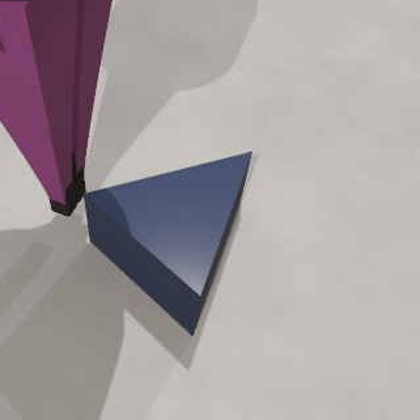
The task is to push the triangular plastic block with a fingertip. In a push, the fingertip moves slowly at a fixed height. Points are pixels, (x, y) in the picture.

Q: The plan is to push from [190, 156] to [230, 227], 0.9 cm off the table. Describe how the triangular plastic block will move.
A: It slides, and turns clockwise by about 40° (seen from above).
